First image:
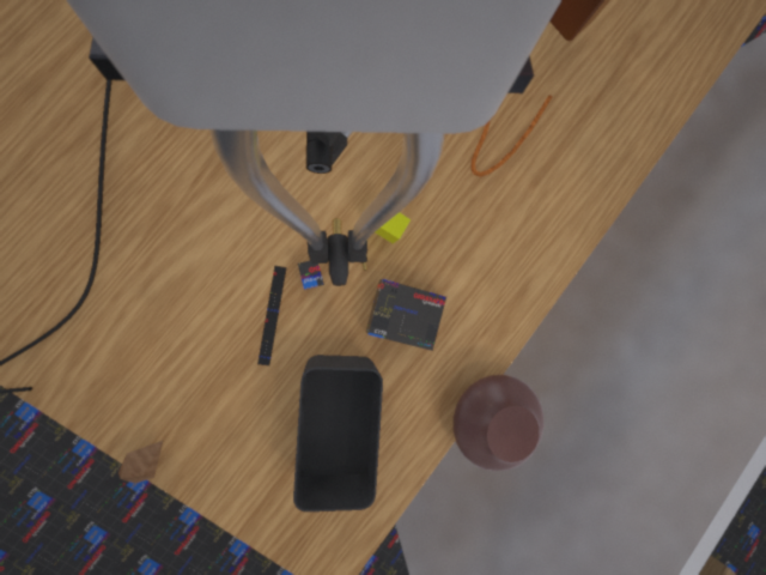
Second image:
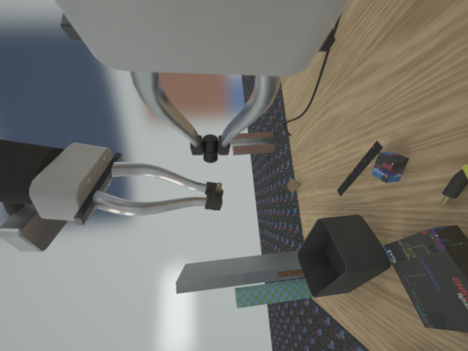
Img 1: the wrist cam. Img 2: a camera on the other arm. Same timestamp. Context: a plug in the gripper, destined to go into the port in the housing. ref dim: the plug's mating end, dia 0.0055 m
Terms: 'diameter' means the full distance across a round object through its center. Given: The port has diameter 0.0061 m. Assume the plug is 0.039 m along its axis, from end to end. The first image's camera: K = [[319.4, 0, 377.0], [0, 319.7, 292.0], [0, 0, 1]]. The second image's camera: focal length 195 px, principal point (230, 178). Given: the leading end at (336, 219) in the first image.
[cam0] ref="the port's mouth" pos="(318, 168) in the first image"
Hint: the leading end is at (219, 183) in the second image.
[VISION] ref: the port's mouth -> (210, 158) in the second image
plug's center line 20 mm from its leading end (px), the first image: (338, 252)
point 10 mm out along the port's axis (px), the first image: (318, 186)
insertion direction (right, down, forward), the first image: [0.01, -1.00, 0.04]
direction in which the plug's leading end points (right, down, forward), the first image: [-0.06, -0.98, 0.17]
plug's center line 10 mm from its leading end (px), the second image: (218, 190)
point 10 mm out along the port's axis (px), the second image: (210, 166)
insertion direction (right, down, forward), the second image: [0.05, -0.73, -0.68]
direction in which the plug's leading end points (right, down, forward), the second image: [0.18, -0.76, -0.62]
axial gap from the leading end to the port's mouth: 25.7 mm
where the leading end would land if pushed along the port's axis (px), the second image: (220, 164)
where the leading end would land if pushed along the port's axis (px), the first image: (337, 176)
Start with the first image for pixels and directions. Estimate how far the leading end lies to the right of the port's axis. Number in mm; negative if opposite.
10.5
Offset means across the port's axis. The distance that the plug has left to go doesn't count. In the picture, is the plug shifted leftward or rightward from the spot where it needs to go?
It's shifted rightward.
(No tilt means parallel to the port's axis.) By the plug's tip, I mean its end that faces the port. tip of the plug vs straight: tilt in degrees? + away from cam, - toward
+8°
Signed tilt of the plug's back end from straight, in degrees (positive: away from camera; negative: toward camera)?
-8°
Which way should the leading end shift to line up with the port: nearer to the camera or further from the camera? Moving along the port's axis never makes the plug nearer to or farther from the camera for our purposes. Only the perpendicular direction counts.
nearer
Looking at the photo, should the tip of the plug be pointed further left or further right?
It should be pointed further right.
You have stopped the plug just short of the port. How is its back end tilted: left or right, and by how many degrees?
Right, 3°
